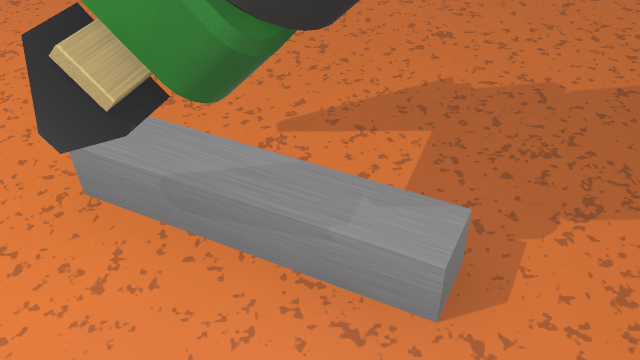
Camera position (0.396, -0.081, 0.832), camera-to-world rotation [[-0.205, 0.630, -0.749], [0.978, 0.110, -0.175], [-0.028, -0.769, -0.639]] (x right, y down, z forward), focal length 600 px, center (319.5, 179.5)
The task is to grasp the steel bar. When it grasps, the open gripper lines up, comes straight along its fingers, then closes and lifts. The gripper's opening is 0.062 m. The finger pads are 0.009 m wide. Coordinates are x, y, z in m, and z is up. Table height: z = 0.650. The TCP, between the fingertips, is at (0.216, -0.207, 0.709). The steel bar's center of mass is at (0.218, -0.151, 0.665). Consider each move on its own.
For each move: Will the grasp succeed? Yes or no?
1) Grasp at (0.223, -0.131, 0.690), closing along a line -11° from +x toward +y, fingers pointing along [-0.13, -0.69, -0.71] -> No
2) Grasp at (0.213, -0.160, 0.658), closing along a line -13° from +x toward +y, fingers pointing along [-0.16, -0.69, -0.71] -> Yes
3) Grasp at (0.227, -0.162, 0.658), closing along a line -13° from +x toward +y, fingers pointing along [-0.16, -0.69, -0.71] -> Yes
